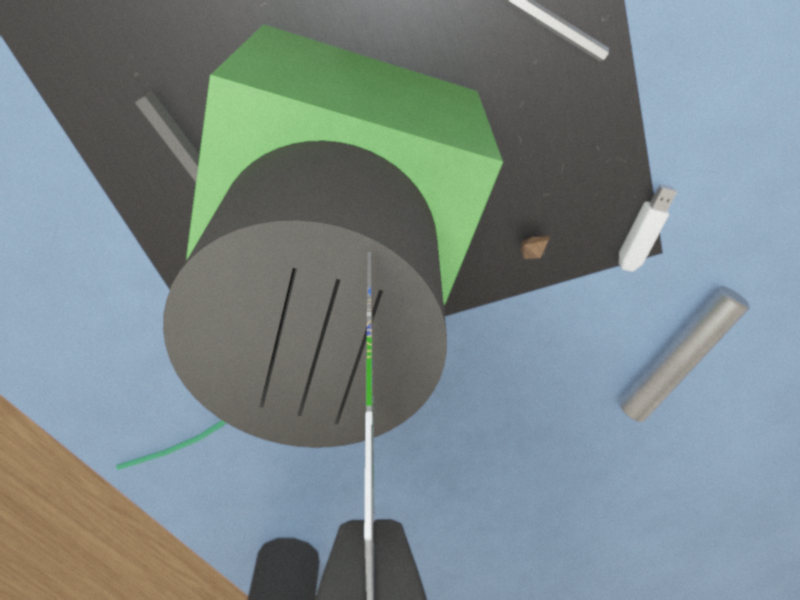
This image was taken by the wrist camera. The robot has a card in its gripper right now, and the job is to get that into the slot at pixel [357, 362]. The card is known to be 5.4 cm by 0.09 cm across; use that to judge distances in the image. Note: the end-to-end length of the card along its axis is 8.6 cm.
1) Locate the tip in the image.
[370, 335]
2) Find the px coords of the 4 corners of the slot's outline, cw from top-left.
[378, 292], [382, 293], [338, 422], [335, 421]
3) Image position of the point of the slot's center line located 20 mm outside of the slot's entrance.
[352, 407]
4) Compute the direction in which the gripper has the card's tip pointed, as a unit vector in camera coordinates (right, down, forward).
[-0.04, -0.55, 0.84]
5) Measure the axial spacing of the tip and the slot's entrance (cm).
0.73
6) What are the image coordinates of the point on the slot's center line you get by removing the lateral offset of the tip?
[355, 377]
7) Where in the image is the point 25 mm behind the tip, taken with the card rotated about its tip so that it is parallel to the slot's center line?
[366, 395]
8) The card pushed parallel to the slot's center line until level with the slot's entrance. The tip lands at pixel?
[372, 320]
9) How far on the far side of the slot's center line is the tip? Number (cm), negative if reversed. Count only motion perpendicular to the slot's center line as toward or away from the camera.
-1.58
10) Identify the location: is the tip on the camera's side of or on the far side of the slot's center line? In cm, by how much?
1.58 cm to the camera's side
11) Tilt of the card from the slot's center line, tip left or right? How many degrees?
3° left
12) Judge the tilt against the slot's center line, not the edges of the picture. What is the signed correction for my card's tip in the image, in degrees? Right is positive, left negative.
3°
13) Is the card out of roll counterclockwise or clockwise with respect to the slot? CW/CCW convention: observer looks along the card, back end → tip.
counterclockwise
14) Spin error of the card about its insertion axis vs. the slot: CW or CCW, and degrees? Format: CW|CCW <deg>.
CCW 16
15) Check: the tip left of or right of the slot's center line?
right
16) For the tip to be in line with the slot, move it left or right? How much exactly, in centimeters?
0.34 cm left
